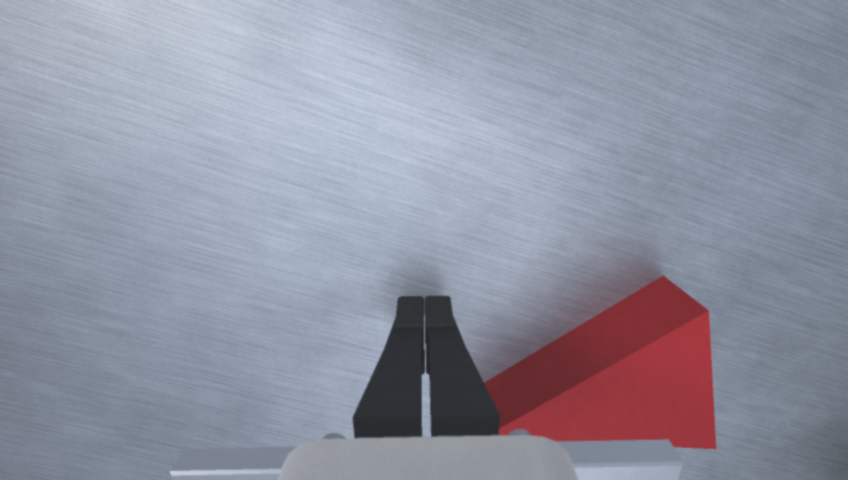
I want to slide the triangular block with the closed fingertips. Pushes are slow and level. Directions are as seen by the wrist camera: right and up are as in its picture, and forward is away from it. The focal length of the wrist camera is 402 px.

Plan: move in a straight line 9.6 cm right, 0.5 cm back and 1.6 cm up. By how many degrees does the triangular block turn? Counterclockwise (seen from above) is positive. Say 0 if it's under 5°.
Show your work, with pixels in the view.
The push goes from (424, 319) to (723, 272).
In the view, it goes mostly right.
The center of mass is at (616, 378). Projected to the push's height, it's at (608, 366).
The push's line passes above the center of mass.
Pushing right, above the center of mass, turns it clockwise.
Answer: -16
